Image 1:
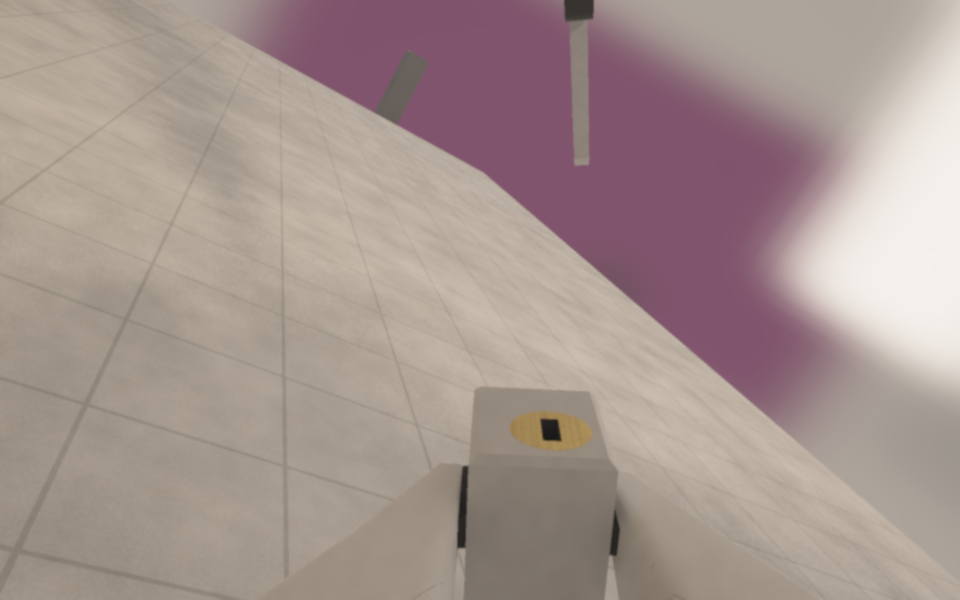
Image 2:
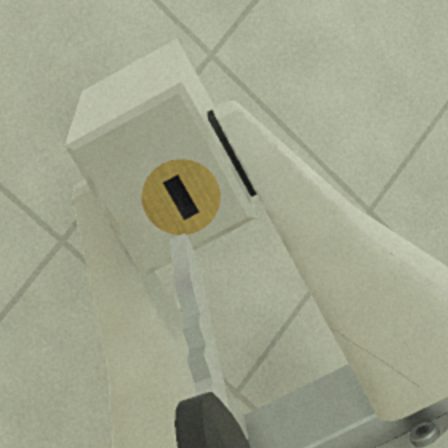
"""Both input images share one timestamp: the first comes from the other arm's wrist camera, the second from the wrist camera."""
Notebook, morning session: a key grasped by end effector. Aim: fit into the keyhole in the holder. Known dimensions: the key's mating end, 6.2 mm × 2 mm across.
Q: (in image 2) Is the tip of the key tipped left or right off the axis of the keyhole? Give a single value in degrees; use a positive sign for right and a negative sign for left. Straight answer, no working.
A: -5.9
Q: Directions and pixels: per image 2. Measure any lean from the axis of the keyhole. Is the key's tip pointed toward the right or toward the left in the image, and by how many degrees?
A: Toward the left, 5.9°
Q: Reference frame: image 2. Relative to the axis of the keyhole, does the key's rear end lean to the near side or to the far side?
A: Far side
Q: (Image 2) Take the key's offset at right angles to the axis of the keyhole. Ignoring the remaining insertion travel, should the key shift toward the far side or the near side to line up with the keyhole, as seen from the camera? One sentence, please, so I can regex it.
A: It should shift toward the far side.
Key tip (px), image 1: (581, 160)
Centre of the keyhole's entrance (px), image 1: (550, 429)
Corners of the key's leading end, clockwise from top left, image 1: (574, 156), (588, 155), (588, 164), (574, 165)
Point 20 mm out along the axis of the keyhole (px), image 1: (560, 301)
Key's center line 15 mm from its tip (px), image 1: (579, 66)
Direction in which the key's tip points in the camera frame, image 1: [0.13, 0.63, 0.77]
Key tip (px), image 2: (179, 240)
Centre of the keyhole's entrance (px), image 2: (181, 197)
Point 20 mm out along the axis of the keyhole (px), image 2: (183, 238)
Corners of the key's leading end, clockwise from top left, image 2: (169, 239), (184, 233), (190, 241), (175, 247)
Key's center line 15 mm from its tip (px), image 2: (200, 344)
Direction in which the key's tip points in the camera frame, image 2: [-0.13, -0.77, 0.62]
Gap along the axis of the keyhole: 39.0 mm
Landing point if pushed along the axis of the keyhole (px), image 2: (175, 159)
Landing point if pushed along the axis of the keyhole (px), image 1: (561, 413)
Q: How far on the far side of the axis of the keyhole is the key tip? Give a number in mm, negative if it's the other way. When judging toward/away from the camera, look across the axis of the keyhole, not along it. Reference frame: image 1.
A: 5.9
